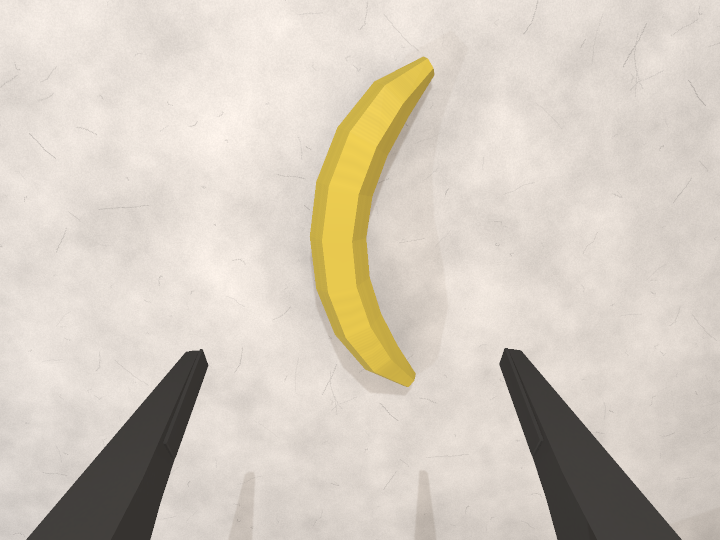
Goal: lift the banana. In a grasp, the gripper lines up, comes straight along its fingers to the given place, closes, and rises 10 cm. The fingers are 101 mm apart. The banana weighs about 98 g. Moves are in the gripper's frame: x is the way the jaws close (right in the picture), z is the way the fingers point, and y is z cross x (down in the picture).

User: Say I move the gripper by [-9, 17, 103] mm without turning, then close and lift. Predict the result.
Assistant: It's held firmly, and lifts cleanly.

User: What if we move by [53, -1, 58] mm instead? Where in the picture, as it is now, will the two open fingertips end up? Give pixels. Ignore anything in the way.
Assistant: [360, 254] and [580, 254]

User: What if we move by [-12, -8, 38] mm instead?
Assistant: [199, 269] and [449, 268]

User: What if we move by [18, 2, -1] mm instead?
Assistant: [260, 363] and [554, 361]

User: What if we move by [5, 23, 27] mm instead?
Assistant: [247, 341] and [482, 340]

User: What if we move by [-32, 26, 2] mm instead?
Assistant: [140, 398] and [403, 396]

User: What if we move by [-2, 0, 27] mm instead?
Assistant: [221, 302] and [476, 302]

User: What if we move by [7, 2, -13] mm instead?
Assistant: [218, 393] and [534, 392]

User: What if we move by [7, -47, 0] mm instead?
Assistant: [192, 241] and [567, 241]
